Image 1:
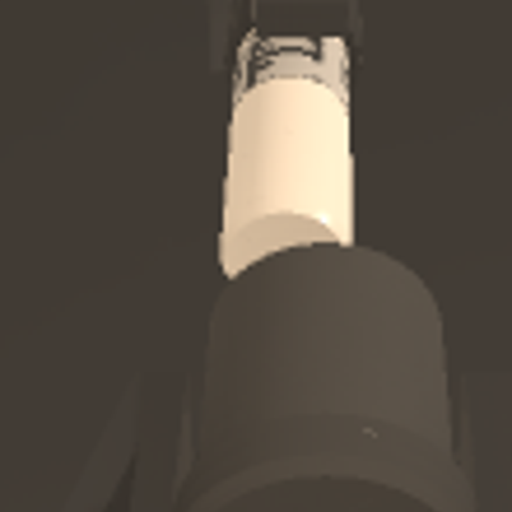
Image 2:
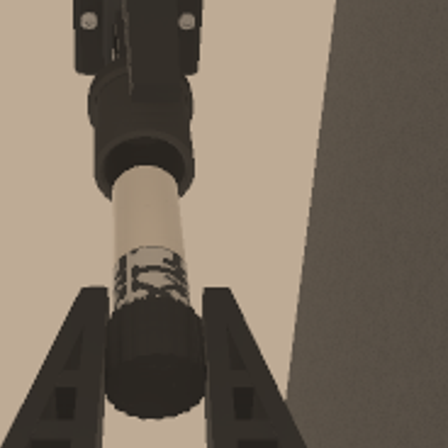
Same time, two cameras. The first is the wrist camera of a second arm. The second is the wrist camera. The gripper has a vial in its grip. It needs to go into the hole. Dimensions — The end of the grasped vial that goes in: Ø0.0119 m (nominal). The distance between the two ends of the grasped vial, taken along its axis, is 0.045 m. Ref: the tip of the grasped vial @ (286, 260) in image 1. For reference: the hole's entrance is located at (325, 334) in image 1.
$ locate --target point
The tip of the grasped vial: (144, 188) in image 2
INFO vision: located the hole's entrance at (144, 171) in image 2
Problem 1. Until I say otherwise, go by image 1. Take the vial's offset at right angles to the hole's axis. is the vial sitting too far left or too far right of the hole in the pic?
too far left
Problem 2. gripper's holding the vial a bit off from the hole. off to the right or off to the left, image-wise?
to the left
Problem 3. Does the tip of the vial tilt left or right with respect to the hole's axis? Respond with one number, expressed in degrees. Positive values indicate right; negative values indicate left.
0
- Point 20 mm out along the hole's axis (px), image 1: (325, 197)
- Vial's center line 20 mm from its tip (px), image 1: (290, 137)
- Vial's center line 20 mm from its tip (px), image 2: (149, 265)
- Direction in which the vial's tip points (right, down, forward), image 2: [-0.07, -0.60, 0.79]
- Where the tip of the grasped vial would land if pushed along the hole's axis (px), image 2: (143, 157)
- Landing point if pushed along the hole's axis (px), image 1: (284, 330)
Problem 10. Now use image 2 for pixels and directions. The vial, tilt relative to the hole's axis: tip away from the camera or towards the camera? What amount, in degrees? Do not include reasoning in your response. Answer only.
0°
